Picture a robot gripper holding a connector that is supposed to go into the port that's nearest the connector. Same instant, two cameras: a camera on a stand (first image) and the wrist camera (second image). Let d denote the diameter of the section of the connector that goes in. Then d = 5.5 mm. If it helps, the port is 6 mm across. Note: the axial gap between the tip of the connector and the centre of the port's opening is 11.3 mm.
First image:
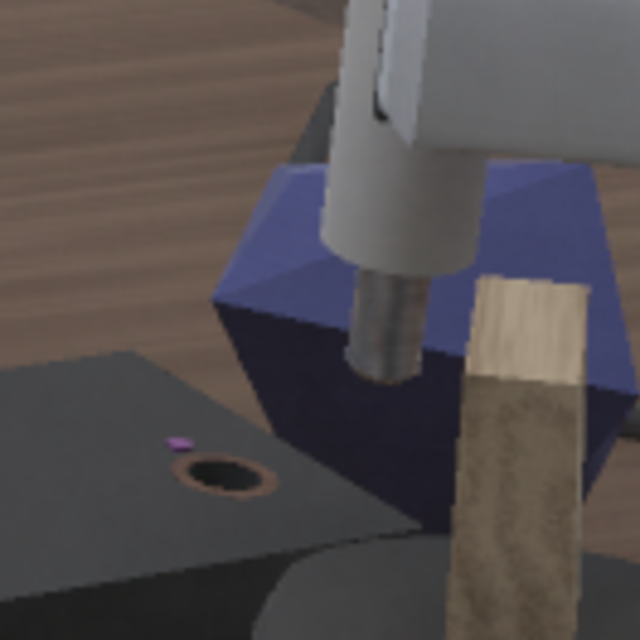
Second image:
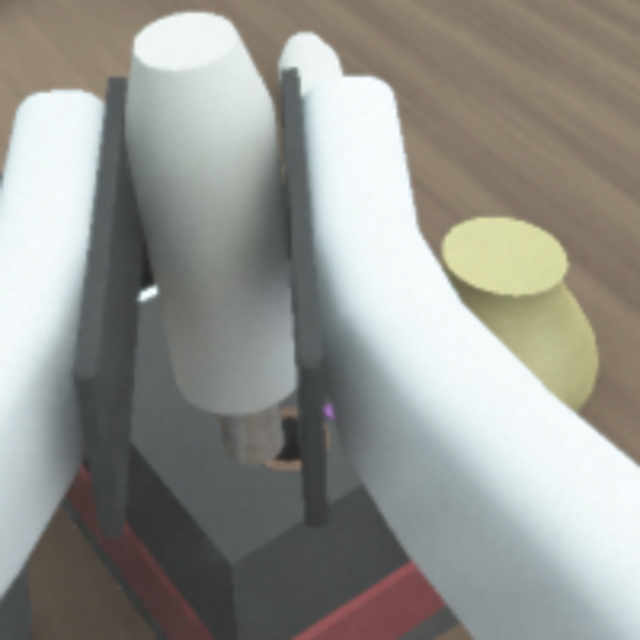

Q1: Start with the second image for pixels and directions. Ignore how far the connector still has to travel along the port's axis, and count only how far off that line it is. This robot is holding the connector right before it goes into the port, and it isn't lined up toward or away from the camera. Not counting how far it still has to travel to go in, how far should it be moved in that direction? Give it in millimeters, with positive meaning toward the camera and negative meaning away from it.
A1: -10.5 mm
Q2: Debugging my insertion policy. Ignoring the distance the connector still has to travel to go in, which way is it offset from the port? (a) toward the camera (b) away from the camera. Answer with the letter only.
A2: a
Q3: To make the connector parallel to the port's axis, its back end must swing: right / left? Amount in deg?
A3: right, 4°
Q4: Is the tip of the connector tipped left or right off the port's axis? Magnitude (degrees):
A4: right, 4°
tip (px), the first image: [381, 372]
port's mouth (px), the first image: [224, 475]
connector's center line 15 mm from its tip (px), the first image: [404, 196]
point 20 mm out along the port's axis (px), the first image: [250, 239]
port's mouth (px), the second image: [289, 439]
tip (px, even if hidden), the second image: [254, 447]
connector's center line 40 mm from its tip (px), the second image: [193, 91]
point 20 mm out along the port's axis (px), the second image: [282, 296]
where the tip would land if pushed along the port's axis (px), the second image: [260, 526]
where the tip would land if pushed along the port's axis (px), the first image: [366, 506]
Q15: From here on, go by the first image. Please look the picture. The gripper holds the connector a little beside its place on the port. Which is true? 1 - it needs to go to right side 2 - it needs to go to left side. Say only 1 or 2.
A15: 2
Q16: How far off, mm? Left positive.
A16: -10.9 mm
